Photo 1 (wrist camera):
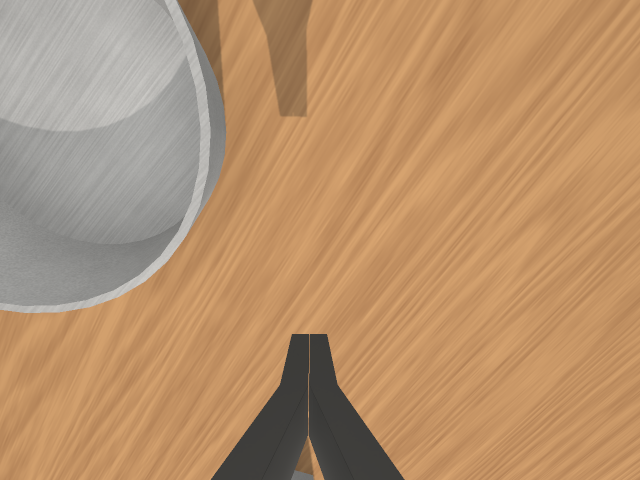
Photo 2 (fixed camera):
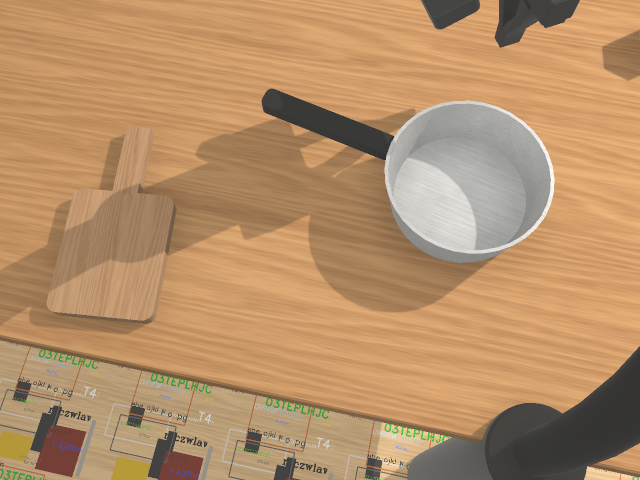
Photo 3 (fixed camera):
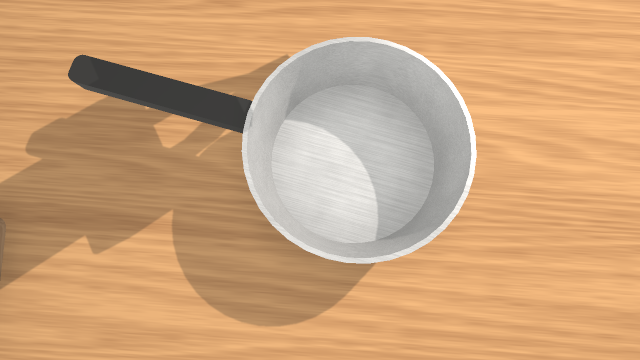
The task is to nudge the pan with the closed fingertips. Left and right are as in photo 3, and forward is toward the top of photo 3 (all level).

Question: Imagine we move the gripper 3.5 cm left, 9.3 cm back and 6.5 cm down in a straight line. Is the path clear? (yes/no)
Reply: no
